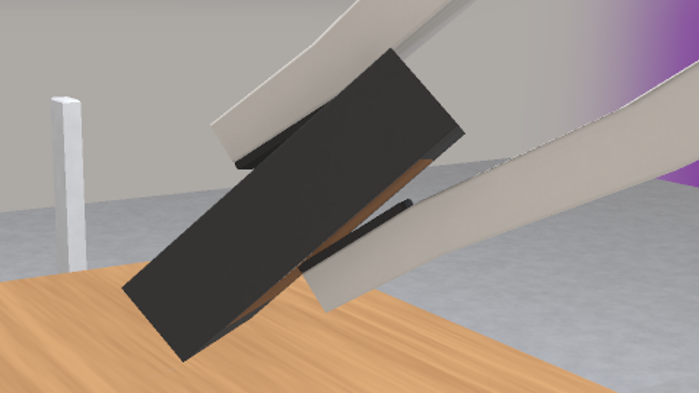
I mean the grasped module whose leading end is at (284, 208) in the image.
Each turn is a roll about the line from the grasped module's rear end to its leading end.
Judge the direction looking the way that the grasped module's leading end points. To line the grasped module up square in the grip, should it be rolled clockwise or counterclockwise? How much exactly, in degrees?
counterclockwise, 9 degrees

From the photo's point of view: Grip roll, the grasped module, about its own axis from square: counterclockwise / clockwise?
counterclockwise

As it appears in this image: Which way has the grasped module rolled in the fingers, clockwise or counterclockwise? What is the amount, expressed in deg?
counterclockwise, 9 degrees
